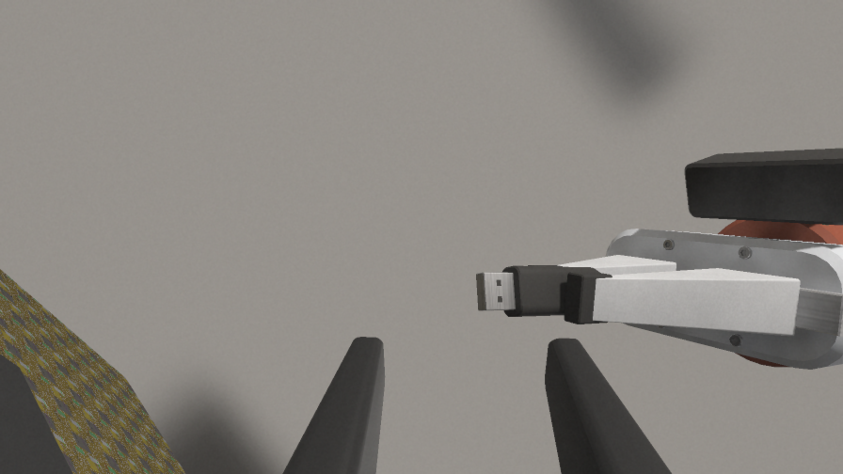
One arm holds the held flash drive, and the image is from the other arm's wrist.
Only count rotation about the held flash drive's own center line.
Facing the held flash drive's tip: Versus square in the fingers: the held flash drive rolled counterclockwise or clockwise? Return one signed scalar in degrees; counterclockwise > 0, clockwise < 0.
14

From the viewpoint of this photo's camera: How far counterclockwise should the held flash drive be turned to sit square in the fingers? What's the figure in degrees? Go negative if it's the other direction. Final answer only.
-14

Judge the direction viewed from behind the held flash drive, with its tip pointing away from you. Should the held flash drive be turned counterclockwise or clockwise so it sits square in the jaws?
counterclockwise

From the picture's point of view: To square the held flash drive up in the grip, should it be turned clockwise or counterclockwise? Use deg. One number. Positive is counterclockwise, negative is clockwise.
-14
